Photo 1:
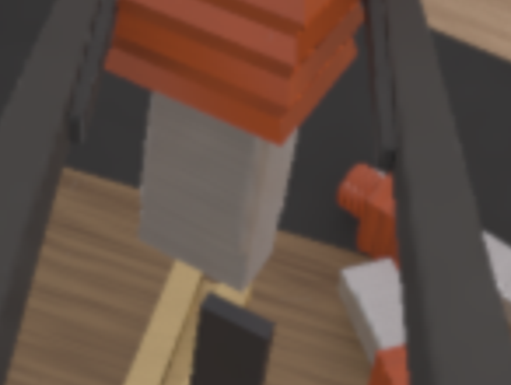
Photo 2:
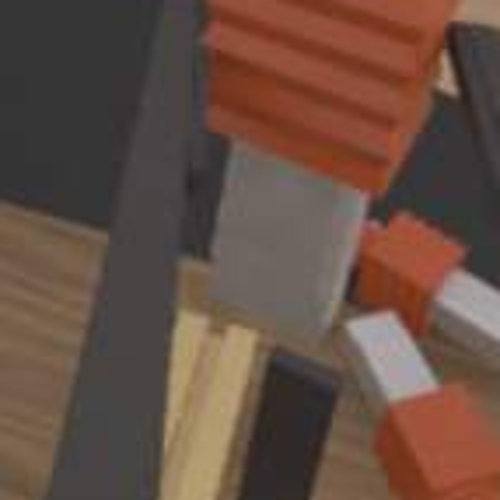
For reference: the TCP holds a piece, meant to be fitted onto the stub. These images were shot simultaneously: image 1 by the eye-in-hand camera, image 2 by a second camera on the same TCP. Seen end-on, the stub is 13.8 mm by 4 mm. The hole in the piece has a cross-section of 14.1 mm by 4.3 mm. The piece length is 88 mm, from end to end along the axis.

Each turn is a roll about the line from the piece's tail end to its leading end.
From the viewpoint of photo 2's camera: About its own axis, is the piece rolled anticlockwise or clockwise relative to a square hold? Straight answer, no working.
clockwise

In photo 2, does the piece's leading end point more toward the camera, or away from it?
away
